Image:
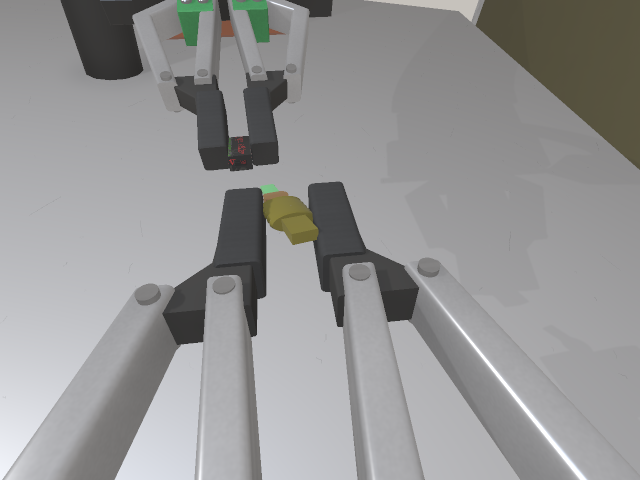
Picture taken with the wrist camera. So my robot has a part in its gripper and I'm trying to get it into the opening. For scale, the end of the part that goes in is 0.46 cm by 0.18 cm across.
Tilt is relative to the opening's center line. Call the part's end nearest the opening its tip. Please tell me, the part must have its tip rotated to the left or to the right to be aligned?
To the right.
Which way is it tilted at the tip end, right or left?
left
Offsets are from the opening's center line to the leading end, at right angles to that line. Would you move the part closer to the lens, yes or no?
Yes
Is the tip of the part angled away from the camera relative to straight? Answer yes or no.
yes
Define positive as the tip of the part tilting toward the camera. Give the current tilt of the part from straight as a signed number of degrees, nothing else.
-6.7
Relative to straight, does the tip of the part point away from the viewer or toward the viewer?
away
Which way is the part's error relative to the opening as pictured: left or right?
Right
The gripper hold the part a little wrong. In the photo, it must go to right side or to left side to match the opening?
Left side
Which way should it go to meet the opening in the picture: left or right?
Left
